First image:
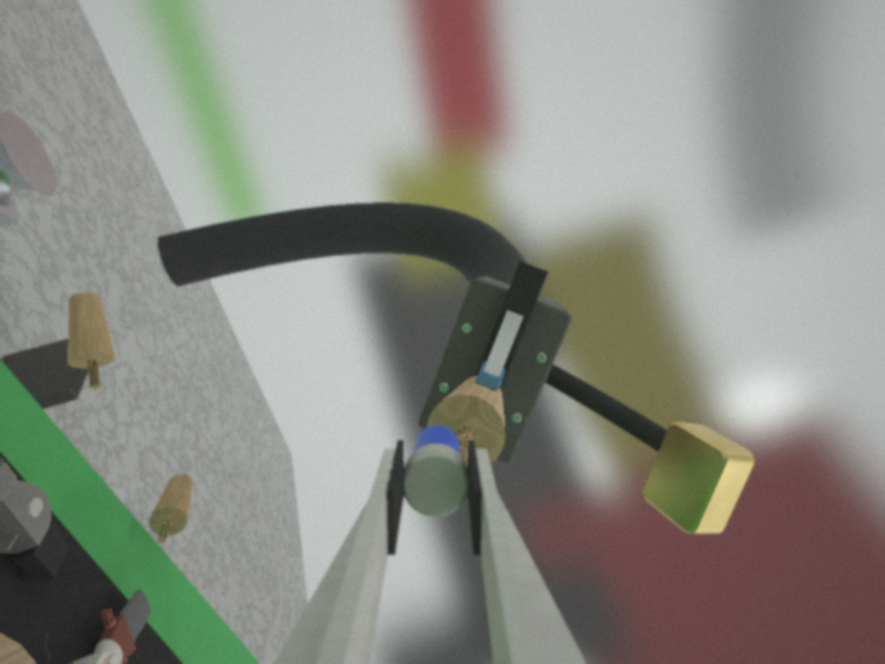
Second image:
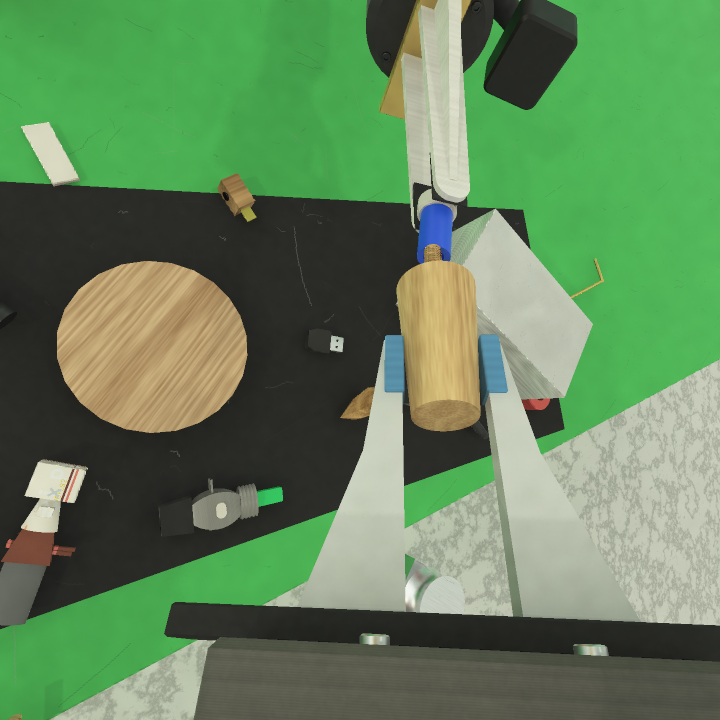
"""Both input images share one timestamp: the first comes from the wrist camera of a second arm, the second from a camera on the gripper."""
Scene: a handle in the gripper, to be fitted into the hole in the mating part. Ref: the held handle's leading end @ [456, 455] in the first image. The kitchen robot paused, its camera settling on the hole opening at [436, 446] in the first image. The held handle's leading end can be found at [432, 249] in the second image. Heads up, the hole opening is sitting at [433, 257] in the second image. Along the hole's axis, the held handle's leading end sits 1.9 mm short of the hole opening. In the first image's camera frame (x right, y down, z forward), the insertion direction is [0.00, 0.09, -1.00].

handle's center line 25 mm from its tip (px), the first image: [467, 428]
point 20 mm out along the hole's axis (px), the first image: [437, 427]
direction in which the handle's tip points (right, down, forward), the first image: [-0.18, 0.12, -0.98]
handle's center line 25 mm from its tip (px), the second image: [436, 302]
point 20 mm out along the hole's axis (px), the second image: [430, 302]
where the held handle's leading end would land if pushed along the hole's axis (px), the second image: [432, 245]
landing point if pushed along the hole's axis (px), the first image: [456, 457]
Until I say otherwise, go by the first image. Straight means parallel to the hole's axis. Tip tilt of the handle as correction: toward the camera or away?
As correction, the tip should be tilted 2° toward the camera.
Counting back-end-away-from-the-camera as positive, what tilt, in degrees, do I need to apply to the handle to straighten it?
2 degrees
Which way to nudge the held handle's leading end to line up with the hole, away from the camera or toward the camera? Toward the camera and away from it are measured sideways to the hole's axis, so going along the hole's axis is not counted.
toward
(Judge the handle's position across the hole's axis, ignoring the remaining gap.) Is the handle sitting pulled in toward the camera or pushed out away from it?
Pushed out away from the camera, 3.2 mm.
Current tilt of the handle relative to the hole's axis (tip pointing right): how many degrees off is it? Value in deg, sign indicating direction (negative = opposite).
-10
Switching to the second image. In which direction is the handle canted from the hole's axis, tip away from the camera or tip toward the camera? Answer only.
away
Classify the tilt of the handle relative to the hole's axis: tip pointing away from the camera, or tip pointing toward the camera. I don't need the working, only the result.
away
